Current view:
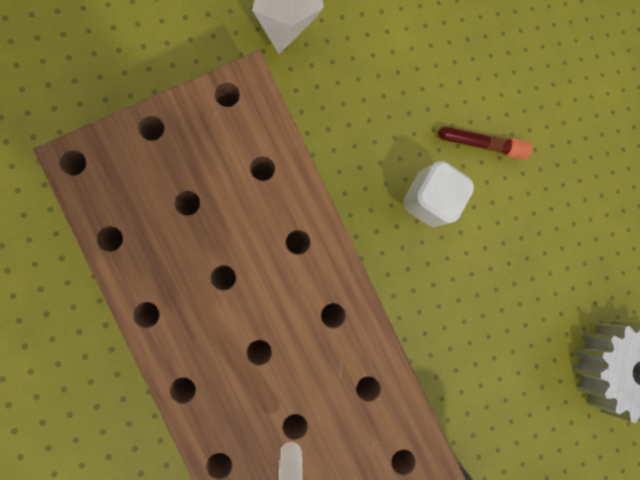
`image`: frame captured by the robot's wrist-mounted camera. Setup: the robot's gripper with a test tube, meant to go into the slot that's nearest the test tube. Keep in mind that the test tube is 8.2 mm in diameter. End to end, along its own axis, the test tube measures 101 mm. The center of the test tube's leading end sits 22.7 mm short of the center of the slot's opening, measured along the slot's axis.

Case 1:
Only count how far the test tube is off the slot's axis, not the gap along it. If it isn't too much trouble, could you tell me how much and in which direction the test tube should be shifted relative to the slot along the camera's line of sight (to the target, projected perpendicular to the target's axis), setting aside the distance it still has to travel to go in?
1.8 mm toward the camera

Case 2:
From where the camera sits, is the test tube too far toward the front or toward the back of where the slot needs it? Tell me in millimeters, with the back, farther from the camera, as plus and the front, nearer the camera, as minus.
+1.8 mm

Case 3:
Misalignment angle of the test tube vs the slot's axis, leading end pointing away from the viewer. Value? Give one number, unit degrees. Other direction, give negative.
-1

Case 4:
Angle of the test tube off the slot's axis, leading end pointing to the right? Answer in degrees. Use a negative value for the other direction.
2

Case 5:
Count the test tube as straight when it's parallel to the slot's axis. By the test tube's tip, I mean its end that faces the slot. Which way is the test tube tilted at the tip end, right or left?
Right
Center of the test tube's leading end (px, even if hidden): (290, 451)
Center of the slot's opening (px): (295, 426)
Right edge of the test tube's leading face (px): (300, 450)
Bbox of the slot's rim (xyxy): [282, 414, 307, 439]
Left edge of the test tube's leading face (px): (281, 453)
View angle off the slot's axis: 18°
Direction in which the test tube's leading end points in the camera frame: [-0.05, 0.01, 1.00]
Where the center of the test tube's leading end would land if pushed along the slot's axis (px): (288, 432)
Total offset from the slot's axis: 3.5 mm
